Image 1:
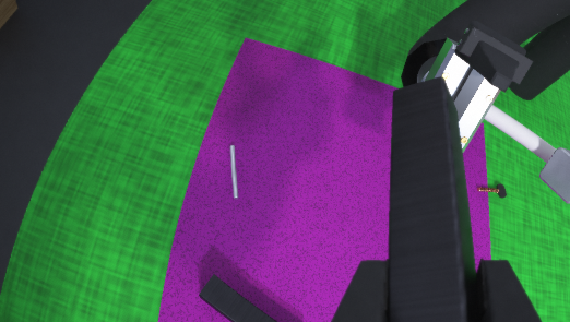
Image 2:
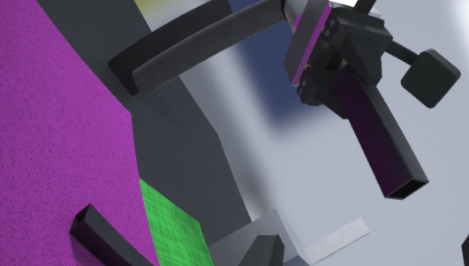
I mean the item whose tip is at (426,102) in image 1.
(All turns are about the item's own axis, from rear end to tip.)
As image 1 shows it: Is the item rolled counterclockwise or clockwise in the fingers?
Counterclockwise
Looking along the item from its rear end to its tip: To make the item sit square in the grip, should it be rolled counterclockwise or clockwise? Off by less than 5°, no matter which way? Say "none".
Clockwise
